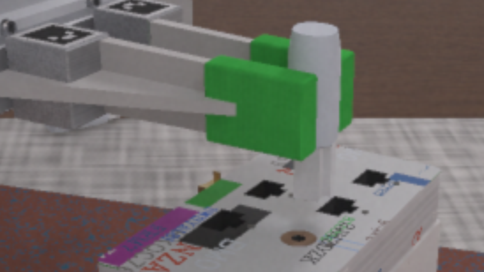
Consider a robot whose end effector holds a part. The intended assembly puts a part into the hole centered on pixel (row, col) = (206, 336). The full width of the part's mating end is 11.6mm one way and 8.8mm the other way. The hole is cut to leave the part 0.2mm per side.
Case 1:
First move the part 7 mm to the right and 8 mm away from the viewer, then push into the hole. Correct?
Not yet. Roll the part 12° clockwise, as seen from its upper end. Then make that move, and push it straight in.
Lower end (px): (311, 191)
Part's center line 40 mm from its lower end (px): (315, 43)
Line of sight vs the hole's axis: 65°
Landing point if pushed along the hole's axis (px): (311, 218)
